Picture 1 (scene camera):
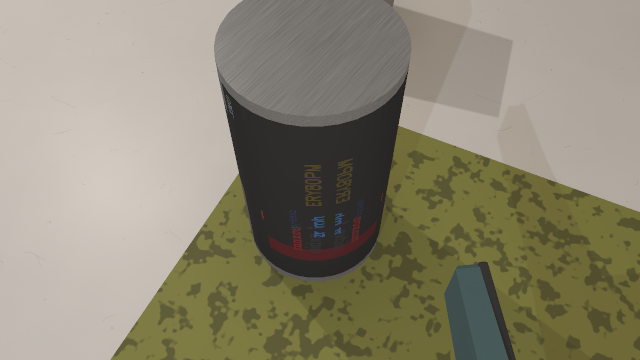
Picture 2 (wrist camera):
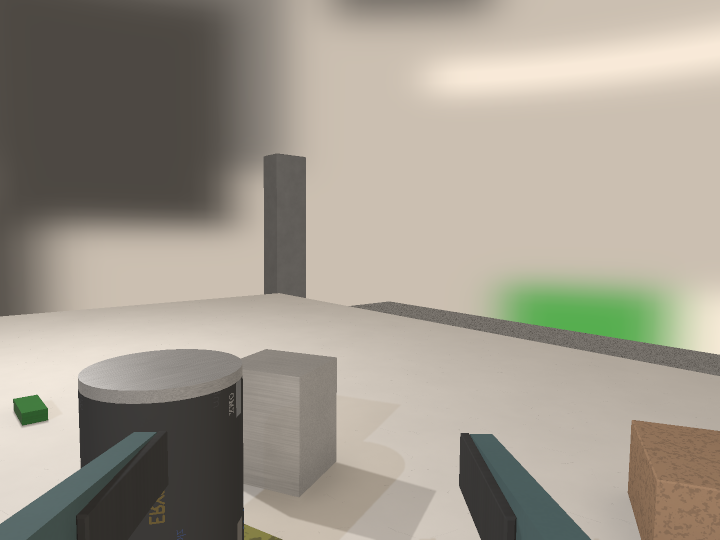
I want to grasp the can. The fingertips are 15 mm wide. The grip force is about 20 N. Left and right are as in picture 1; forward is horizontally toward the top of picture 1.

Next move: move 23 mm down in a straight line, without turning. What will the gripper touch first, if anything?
Nothing
